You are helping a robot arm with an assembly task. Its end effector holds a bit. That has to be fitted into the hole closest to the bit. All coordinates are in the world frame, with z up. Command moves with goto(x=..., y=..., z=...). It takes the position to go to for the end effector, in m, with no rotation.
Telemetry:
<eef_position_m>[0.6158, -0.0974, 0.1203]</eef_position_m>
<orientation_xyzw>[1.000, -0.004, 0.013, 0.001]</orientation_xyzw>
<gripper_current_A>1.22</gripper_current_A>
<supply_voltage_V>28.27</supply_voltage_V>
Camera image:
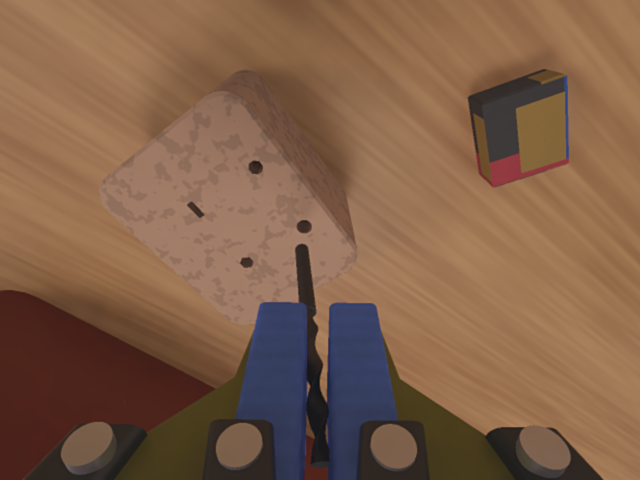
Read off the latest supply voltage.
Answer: 28.27 V

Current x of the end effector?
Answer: 0.6158 m
